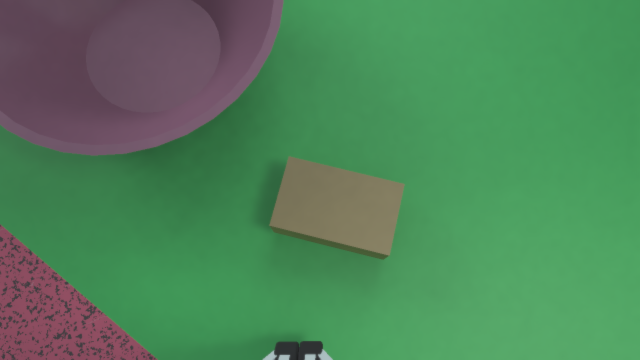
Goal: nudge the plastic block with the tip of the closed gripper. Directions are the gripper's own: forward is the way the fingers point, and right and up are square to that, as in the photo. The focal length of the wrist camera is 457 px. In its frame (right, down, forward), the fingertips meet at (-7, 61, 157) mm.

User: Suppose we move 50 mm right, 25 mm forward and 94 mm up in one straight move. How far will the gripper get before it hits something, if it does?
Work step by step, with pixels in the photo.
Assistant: Path of the gripper's tip: (299, 357) to (423, 94)
Height above the table: 12 mm to 12 mm
After 36 mm, a finger hits the plastic block at (363, 248).
Answer: About 36 mm

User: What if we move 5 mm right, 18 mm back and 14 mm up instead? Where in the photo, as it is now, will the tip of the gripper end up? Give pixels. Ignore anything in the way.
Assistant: (311, 334)
